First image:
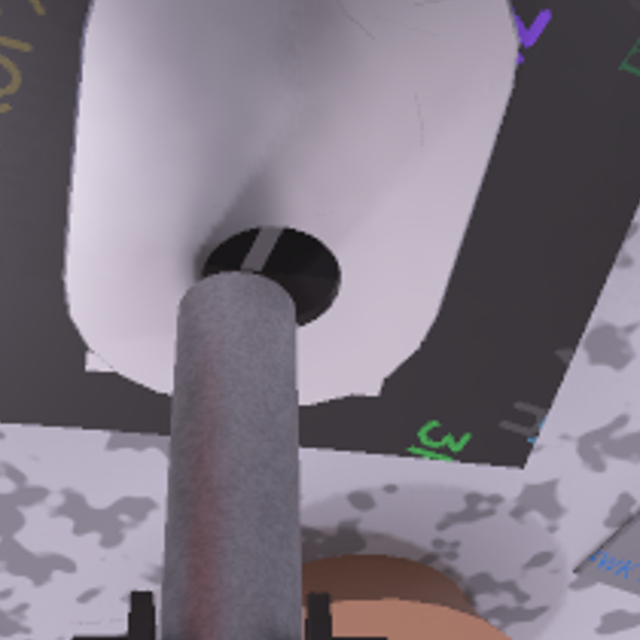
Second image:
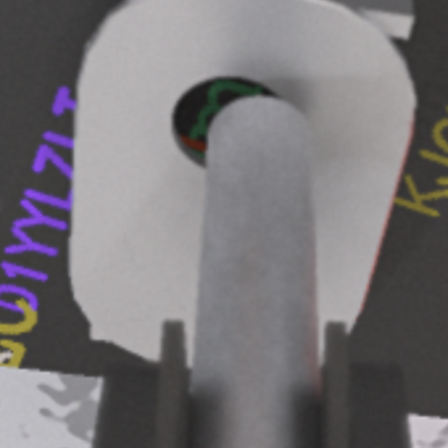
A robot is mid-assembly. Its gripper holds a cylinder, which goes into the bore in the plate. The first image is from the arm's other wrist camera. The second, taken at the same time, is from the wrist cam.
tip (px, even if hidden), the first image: (237, 305)
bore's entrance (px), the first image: (271, 281)
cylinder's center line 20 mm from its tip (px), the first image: (234, 438)
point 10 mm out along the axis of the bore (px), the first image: (274, 340)
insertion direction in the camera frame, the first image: [-0.03, -0.81, 0.59]
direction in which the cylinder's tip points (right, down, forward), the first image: [0.00, -0.83, 0.56]
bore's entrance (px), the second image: (231, 127)
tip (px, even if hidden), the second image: (260, 133)
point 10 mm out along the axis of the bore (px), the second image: (227, 175)
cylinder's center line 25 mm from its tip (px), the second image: (258, 260)
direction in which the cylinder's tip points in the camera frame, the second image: [-0.01, -0.70, 0.72]
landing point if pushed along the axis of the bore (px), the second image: (261, 120)
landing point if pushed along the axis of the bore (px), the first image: (236, 289)

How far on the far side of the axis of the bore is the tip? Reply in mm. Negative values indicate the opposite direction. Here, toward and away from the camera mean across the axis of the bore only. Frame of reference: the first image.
1.1

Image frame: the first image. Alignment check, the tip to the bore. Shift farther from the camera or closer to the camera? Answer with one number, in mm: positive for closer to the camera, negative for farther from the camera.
1.1

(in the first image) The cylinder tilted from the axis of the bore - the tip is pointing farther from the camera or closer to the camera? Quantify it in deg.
1.9 deg closer

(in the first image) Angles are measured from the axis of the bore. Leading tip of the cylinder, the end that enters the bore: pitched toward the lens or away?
Toward the lens

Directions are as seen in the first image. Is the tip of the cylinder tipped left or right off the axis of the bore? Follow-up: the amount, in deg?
1.5 deg right

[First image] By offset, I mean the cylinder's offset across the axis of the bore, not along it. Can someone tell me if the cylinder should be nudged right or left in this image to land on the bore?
It should be nudged right.
